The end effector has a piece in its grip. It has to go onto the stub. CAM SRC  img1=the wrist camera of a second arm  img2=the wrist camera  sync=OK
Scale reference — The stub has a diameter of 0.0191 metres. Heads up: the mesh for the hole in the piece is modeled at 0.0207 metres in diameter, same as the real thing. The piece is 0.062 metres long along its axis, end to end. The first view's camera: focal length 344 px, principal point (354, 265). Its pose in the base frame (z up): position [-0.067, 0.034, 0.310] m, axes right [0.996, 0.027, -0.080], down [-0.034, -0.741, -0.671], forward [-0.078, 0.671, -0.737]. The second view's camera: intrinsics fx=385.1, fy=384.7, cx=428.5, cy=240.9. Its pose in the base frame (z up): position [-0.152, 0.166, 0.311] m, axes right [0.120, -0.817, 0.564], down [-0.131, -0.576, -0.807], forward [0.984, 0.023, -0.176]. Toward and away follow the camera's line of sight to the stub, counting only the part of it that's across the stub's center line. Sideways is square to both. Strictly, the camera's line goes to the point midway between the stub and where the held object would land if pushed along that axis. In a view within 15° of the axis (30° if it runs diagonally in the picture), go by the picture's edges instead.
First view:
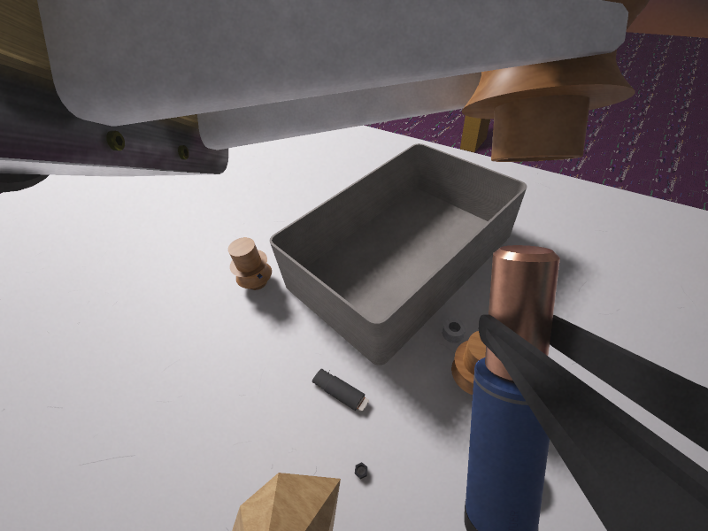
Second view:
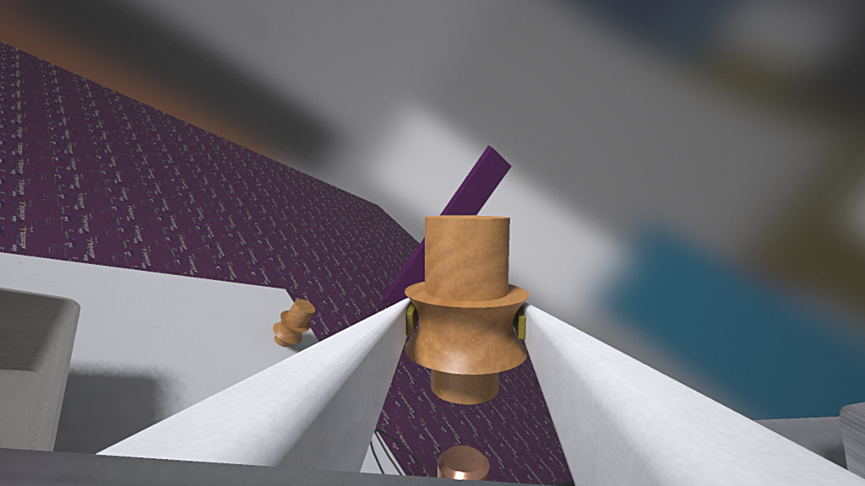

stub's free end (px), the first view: (525, 249)
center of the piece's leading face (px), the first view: (534, 159)
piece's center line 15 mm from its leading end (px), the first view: (539, 105)
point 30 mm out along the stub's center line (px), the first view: (535, 150)
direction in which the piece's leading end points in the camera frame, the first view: [0.02, 0.97, 0.23]
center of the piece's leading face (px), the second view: (464, 387)
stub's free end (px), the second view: (463, 458)
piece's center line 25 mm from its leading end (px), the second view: (465, 320)
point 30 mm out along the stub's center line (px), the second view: (464, 380)
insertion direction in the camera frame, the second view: [-0.01, 0.99, 0.10]
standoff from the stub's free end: 27 mm
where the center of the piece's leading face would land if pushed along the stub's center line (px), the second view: (463, 458)
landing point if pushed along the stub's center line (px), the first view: (525, 249)

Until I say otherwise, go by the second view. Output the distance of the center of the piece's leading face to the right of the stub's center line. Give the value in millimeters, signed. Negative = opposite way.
0

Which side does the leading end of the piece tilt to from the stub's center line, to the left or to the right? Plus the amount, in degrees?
0°
